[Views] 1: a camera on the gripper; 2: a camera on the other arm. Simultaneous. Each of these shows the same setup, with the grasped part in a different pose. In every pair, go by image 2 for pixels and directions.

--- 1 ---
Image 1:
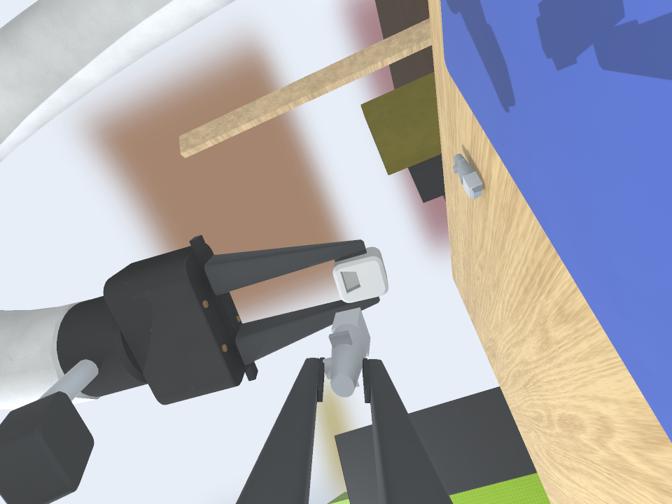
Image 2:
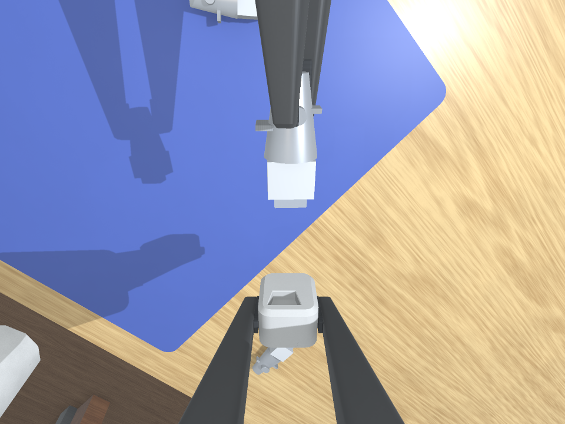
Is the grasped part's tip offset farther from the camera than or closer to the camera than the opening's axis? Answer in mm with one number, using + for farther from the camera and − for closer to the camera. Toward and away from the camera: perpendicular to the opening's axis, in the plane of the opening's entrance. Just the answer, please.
2
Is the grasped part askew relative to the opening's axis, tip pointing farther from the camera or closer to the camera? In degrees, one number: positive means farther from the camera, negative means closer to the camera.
4
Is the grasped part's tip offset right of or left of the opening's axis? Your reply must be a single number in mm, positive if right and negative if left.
2
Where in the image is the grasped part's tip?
(289, 203)

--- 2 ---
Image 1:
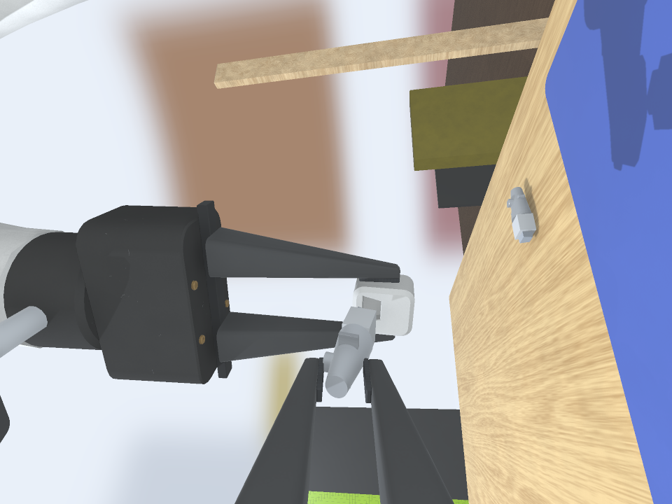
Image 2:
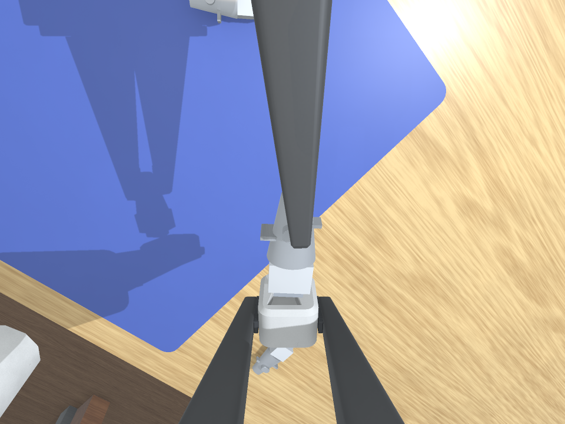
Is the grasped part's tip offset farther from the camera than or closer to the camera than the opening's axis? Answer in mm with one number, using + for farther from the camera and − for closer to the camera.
-3
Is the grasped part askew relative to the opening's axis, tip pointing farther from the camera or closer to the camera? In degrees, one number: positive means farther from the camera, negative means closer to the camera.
8
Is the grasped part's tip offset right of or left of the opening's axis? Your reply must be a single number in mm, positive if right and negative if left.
2
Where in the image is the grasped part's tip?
(288, 290)

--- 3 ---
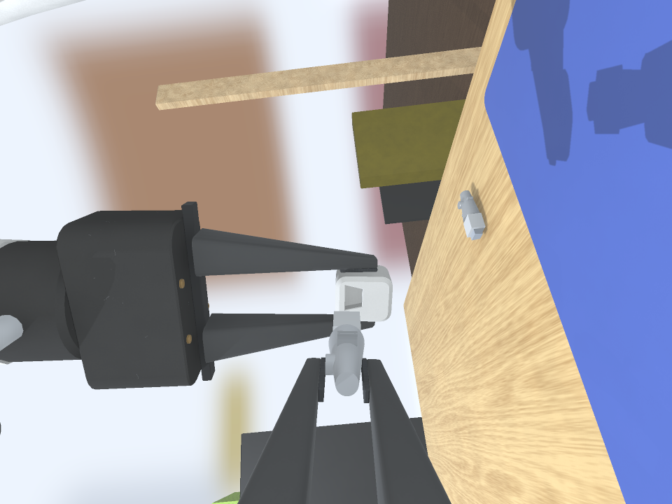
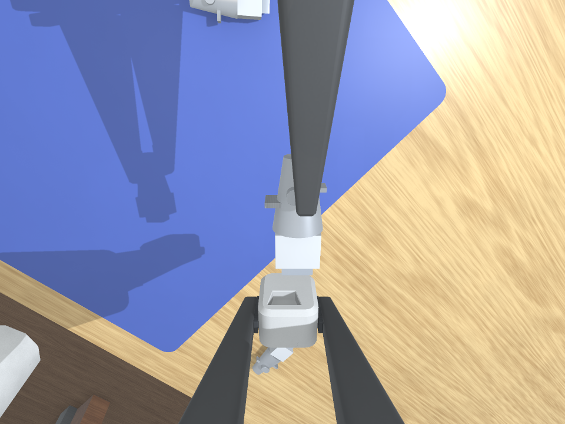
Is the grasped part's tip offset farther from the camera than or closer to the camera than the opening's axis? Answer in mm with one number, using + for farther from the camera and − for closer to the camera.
-4
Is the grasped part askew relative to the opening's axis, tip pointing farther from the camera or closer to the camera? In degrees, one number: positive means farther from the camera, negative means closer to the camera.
0
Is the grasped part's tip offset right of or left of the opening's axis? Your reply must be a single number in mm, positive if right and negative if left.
6
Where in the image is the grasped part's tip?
(296, 270)
